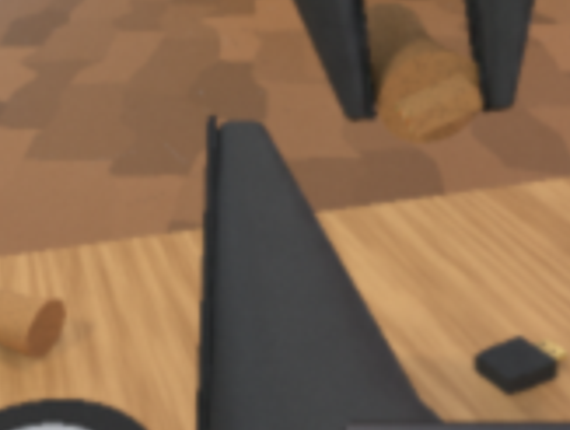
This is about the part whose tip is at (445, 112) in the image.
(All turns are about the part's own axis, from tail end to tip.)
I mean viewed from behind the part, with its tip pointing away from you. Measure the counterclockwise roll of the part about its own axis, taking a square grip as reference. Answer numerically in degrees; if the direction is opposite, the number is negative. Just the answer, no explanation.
-15.8
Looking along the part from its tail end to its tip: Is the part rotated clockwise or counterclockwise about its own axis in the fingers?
clockwise
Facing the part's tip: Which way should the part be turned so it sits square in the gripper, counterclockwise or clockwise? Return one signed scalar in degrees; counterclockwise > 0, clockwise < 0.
-15.8
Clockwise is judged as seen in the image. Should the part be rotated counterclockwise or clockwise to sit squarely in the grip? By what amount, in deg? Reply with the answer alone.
15.8 degrees clockwise
